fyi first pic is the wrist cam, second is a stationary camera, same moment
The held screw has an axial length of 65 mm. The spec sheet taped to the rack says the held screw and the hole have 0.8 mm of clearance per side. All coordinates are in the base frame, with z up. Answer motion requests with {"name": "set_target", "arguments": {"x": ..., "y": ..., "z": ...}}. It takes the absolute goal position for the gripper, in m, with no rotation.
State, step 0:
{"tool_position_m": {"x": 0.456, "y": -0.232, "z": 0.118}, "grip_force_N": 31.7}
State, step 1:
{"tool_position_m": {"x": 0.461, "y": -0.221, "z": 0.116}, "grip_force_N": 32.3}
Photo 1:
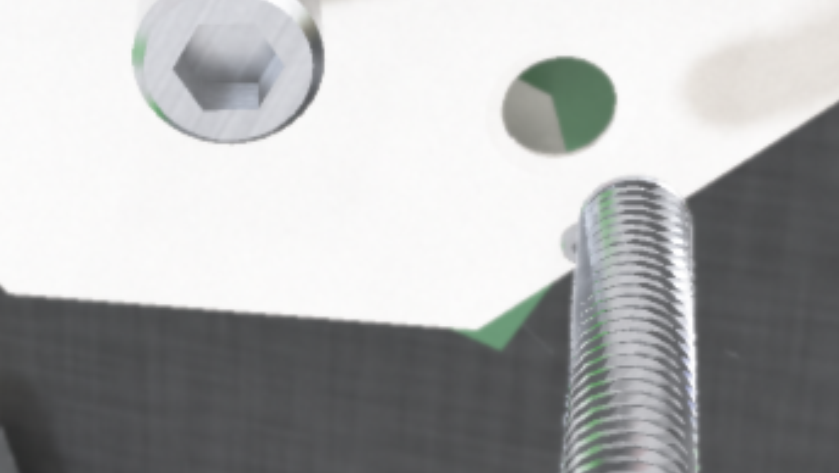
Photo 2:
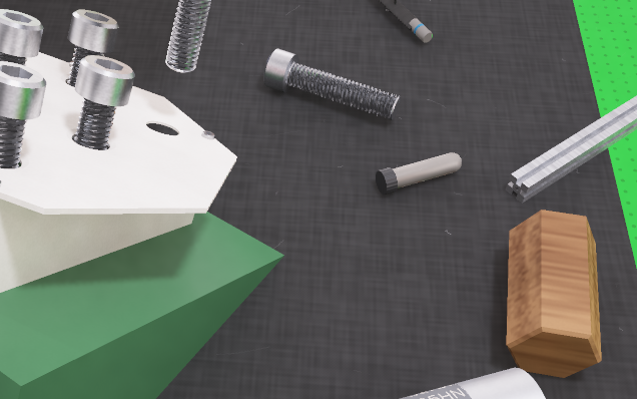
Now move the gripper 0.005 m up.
{"name": "set_target", "arguments": {"x": 0.461, "y": -0.221, "z": 0.121}}
